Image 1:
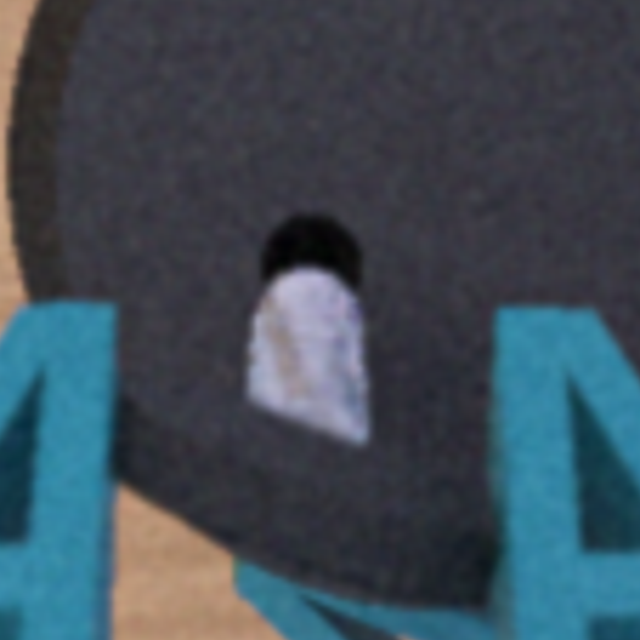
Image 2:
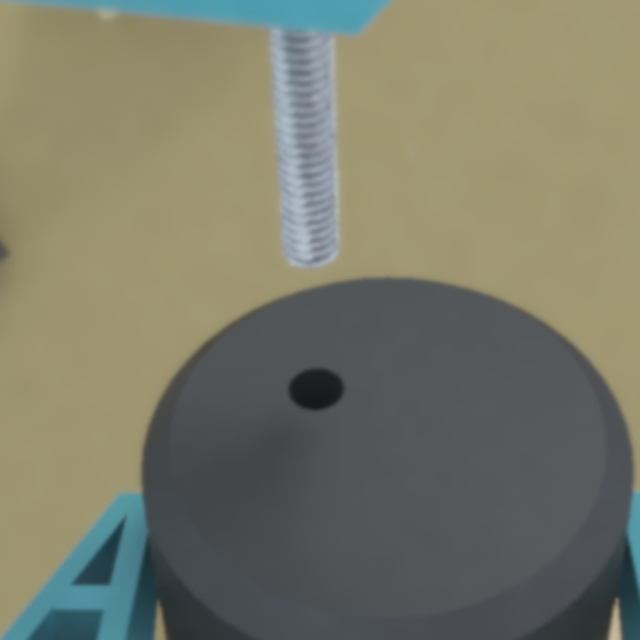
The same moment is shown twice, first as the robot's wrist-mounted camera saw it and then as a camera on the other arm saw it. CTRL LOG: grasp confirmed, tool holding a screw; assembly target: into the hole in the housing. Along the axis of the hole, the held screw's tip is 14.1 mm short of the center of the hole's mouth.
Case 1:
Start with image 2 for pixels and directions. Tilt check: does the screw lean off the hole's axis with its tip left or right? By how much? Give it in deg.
0°
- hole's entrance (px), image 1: (311, 265)
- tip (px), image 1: (308, 324)
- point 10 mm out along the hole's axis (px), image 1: (310, 307)
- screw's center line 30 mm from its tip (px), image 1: (302, 500)
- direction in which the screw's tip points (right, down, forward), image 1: [0.02, 0.06, 1.00]
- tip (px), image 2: (310, 250)
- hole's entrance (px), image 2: (316, 388)
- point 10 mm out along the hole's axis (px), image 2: (312, 293)
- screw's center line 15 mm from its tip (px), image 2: (303, 74)
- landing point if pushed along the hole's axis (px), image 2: (316, 388)
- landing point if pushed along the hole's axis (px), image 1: (311, 264)
